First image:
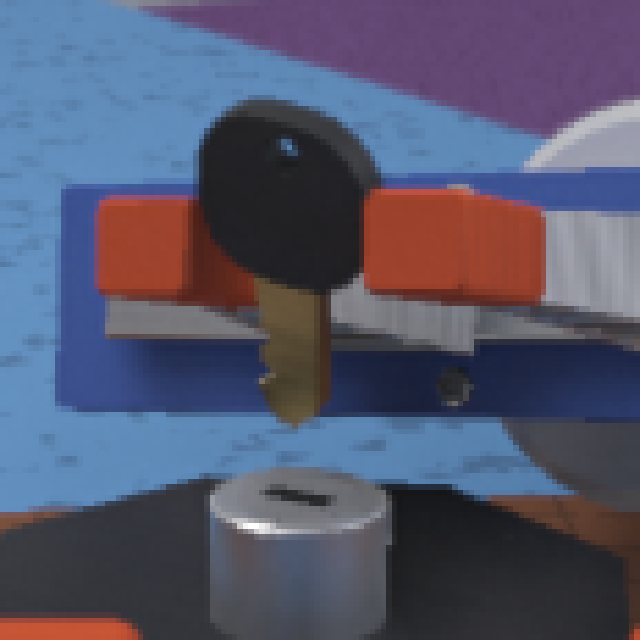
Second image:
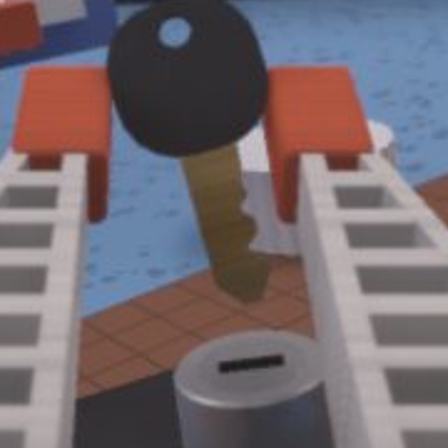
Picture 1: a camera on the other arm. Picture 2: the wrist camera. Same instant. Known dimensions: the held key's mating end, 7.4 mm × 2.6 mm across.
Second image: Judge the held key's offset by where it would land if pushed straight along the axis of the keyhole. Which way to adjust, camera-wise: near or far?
Far.
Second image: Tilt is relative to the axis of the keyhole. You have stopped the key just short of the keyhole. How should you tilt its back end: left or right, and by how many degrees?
Right, 9°
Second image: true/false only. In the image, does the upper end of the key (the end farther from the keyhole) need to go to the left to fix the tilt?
false
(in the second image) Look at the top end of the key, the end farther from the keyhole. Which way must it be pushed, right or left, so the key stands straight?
Right
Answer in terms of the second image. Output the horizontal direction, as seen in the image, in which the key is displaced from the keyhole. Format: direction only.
right
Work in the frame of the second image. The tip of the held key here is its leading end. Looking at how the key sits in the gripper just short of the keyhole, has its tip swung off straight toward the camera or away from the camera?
Its tip has swung 18° toward the camera.
